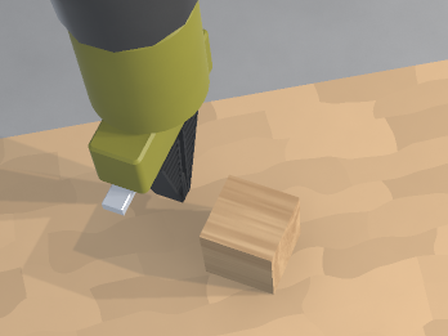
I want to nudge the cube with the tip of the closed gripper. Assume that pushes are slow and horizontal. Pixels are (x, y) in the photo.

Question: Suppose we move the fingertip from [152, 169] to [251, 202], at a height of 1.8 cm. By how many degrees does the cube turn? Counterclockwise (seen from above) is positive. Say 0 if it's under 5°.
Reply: -23

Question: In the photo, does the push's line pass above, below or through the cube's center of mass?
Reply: Above it

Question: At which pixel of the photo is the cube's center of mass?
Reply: [251, 235]

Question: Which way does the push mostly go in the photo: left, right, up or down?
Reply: right
